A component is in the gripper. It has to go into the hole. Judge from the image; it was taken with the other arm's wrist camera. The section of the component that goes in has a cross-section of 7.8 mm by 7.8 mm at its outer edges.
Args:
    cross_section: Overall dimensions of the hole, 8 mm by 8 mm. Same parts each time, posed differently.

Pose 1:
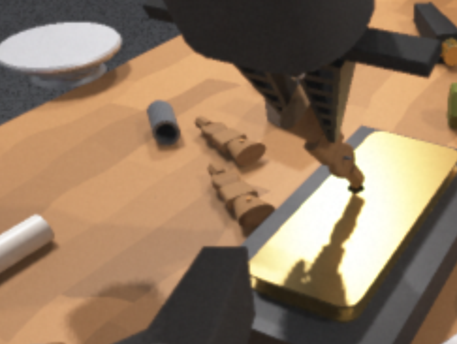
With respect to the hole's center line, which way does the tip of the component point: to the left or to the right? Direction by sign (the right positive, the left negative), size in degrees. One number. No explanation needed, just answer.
+26

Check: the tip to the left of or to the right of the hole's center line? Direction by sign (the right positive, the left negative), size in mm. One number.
+1.1

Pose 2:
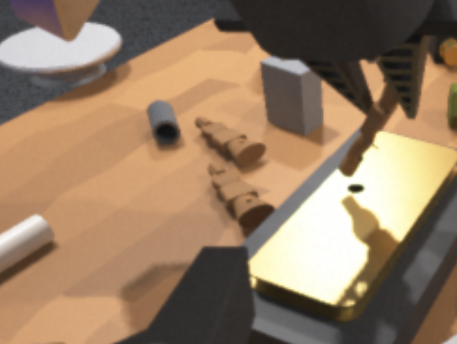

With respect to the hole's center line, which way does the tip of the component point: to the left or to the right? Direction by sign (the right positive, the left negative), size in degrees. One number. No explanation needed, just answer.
-27

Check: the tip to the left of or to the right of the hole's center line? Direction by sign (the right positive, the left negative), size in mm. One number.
-4.7

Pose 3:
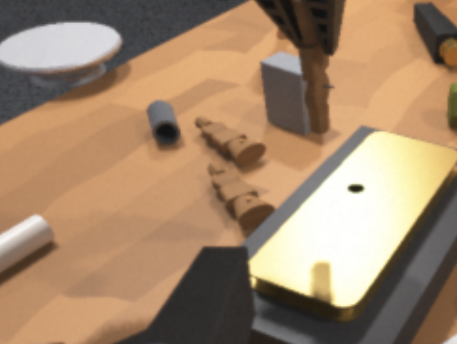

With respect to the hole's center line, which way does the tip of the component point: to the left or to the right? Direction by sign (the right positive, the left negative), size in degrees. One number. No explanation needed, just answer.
+1

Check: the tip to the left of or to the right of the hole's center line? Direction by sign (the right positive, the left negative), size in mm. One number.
-15.2

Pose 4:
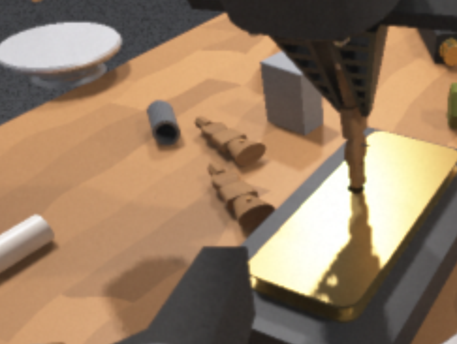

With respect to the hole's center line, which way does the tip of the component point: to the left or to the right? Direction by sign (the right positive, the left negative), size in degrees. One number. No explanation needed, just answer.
+2

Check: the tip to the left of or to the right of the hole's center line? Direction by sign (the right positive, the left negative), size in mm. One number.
+0.8

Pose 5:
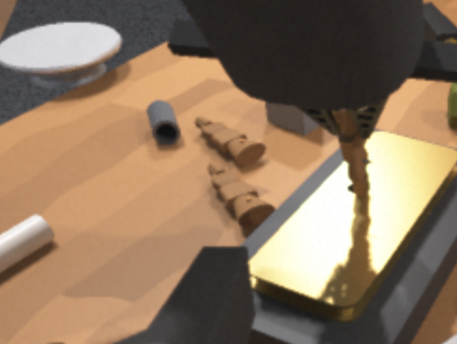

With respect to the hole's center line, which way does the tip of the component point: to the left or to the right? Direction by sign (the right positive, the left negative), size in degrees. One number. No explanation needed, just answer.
+7

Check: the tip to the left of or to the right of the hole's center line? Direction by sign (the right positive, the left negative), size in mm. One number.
+3.0

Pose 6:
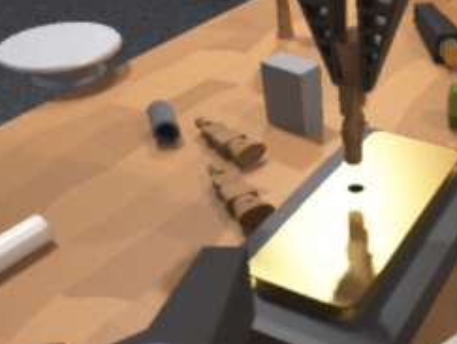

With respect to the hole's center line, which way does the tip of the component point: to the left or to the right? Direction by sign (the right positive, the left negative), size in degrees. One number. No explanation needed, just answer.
0

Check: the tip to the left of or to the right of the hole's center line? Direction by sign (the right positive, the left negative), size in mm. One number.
-1.1
